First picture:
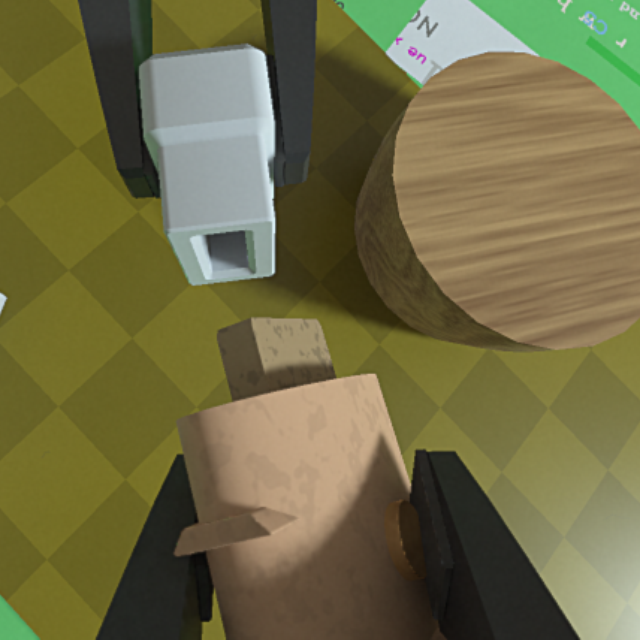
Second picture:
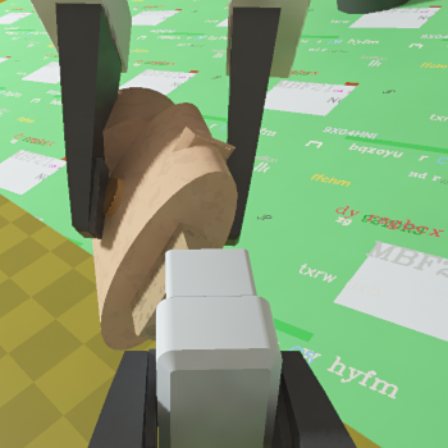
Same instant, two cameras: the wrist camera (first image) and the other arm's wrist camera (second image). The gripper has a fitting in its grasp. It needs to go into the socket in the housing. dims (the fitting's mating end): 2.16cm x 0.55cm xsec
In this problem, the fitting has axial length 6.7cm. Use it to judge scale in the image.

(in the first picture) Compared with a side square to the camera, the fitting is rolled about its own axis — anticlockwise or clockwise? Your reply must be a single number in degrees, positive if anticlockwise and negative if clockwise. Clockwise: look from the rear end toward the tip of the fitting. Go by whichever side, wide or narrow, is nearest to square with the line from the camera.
26
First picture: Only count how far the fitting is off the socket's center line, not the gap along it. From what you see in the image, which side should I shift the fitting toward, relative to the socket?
The left
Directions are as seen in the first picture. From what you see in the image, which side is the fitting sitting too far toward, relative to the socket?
The right
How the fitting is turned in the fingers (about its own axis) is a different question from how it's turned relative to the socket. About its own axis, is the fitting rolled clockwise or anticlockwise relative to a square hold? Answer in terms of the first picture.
Anticlockwise
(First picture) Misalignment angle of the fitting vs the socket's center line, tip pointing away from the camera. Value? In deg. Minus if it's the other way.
-1
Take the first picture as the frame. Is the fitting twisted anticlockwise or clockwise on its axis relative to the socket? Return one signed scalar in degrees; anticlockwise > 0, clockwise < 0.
29
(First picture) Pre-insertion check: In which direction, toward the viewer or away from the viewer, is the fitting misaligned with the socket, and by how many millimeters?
Away from the viewer, 5.1 mm
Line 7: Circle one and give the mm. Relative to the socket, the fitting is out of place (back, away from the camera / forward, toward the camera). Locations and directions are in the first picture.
Back, away from the camera, 5.1 mm
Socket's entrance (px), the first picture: (226, 257)
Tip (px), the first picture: (270, 324)
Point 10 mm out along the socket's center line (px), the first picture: (234, 330)
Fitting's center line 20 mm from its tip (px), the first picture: (311, 470)
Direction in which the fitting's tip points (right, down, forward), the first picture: [-0.27, -0.92, 0.29]
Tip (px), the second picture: (174, 301)
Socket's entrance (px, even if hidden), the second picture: (205, 315)
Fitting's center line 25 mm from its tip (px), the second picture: (155, 224)
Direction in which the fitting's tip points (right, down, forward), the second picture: [0.16, 0.48, -0.86]
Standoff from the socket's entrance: 9.0 mm
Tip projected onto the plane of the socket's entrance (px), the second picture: (176, 337)
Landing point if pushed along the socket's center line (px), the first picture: (263, 262)
